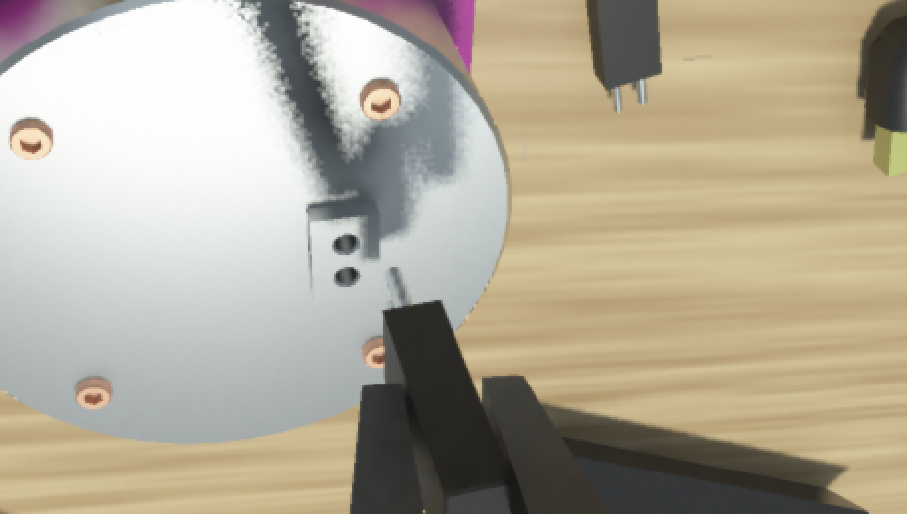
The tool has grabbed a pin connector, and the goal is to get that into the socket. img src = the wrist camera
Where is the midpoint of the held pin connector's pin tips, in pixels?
[393, 289]
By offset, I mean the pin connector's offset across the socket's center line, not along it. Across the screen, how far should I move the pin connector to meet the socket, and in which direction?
4 mm to the left
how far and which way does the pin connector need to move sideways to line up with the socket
4 mm left
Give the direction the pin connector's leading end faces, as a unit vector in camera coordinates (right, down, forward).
[-0.19, -0.55, 0.81]
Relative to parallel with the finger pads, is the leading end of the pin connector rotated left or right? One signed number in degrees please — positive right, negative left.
-9
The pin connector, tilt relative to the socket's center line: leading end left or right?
Left
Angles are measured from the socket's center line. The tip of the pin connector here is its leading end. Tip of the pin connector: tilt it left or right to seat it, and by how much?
Right by 2°
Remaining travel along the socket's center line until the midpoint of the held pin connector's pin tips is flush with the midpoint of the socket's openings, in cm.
0.6 cm
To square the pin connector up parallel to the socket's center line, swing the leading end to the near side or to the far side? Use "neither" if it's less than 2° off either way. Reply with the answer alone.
neither
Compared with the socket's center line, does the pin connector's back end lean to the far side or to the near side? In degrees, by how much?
Far side, 1°
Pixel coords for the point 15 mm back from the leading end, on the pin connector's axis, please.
[431, 398]
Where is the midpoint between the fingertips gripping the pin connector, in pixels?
[441, 395]
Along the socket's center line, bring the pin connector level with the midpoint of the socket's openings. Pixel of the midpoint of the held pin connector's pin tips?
[382, 251]
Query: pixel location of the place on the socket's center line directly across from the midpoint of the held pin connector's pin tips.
[356, 299]
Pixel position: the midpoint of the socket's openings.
[346, 261]
